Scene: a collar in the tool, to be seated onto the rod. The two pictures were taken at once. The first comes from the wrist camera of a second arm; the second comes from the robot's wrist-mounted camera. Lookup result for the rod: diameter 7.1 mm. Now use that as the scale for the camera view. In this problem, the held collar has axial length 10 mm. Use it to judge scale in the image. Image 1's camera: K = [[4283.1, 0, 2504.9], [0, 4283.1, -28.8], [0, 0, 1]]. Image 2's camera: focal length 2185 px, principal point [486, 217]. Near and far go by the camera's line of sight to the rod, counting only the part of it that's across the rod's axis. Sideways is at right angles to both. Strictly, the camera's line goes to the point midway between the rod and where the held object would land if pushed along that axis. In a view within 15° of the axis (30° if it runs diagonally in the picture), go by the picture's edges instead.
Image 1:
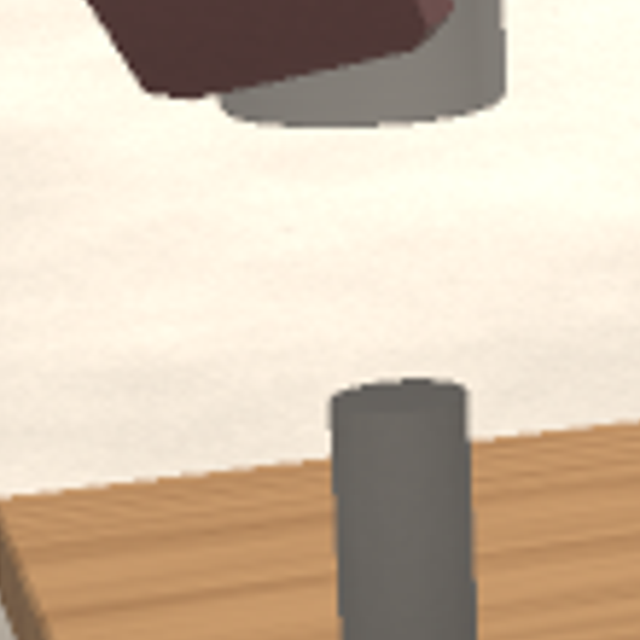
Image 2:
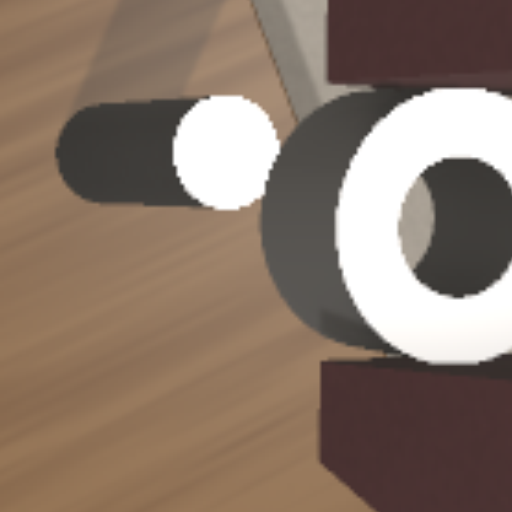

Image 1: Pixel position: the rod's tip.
[398, 396]

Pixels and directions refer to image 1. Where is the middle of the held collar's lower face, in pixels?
[364, 103]

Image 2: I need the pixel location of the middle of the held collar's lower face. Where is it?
[376, 219]

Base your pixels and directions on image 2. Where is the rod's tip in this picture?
[226, 152]

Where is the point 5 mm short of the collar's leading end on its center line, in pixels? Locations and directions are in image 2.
[418, 222]

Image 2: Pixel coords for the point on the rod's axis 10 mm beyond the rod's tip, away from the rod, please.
[296, 151]

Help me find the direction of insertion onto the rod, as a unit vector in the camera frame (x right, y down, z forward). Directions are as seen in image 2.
[-0.51, -0.02, 0.86]

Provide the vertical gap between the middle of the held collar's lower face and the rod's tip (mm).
16

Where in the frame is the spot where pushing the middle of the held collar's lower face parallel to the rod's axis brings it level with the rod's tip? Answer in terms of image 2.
[256, 213]

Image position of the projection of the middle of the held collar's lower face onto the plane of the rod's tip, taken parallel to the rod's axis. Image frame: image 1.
[377, 378]

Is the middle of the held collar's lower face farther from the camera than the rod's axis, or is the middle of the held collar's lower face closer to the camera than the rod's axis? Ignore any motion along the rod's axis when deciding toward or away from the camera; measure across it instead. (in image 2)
Farther

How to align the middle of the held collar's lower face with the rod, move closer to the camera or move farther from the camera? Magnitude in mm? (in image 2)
2 mm closer

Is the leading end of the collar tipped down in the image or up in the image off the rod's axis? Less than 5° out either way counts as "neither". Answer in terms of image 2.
neither

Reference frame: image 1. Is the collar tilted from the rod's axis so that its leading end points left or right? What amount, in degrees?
0°
